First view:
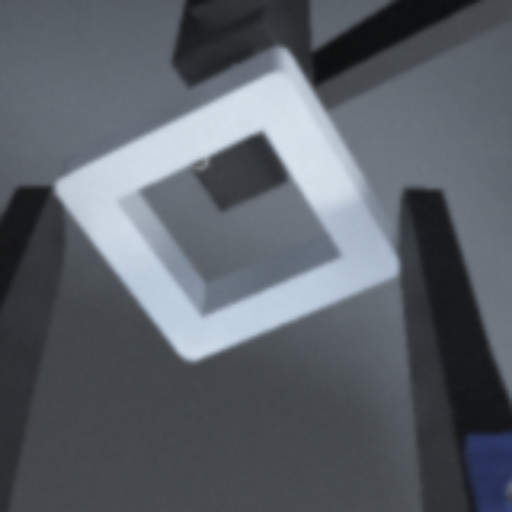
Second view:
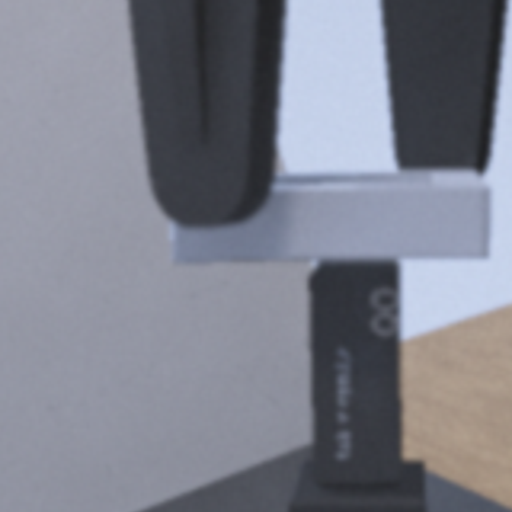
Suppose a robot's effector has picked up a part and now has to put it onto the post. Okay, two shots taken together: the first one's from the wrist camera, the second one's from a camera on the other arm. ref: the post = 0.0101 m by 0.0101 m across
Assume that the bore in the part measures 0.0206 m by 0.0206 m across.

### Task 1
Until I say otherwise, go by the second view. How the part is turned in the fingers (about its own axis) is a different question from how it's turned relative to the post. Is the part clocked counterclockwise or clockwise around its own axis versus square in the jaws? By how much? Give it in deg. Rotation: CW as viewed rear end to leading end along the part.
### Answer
counterclockwise, 29°
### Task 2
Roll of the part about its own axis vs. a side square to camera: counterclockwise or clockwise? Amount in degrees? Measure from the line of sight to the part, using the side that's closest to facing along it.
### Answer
clockwise, 4°
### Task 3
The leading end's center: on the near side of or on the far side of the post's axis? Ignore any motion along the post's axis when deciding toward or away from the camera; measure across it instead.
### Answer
far side
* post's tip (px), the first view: (234, 173)
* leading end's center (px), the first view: (233, 197)
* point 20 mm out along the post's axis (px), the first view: (226, 264)
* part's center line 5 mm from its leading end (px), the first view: (231, 218)
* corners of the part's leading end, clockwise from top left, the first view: (60, 154), (283, 41), (400, 239), (191, 329)
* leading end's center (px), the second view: (338, 241)
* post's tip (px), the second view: (356, 260)
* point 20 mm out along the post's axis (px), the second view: (354, 83)
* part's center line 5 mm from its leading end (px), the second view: (338, 198)
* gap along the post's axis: 2.0 mm
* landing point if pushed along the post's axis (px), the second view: (339, 258)
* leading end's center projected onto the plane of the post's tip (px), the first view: (233, 189)
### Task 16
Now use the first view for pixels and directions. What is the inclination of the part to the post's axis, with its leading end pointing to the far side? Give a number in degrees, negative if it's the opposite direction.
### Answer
0
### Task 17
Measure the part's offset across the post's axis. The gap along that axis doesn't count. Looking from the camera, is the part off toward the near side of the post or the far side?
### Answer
Far side
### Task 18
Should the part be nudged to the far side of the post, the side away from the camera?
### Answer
No
